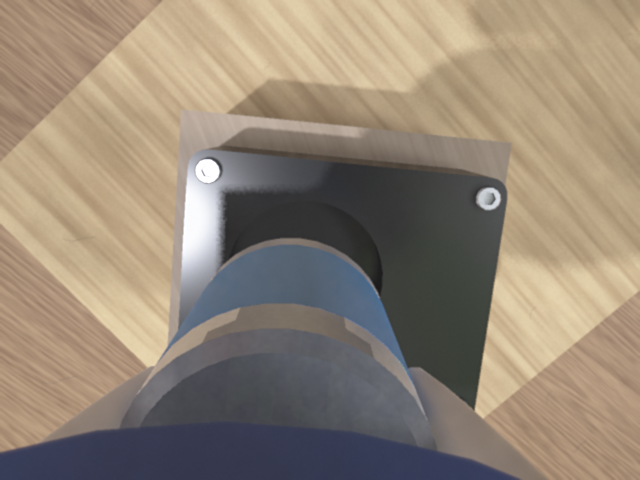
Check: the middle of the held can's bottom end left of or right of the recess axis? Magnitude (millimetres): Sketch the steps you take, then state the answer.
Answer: Leading end at (291, 327), recess at (304, 278)
Gap along the axis ≈ 43.6 mm
Pushed straight in, it lands at (296, 276)
Its miss has a component of 8.1 px left
Scale that way ≈ 3.67 px/mm
Offset = 8.1 / 3.67 = 2.2 mm
Answer: left, 2.2 mm
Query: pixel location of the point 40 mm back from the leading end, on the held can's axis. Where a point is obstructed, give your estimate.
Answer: (282, 420)
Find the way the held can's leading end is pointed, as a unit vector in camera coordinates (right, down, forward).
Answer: [-0.01, -0.19, 0.98]
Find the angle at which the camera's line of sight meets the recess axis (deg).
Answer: 14 degrees
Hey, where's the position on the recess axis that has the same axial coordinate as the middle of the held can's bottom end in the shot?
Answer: (302, 330)
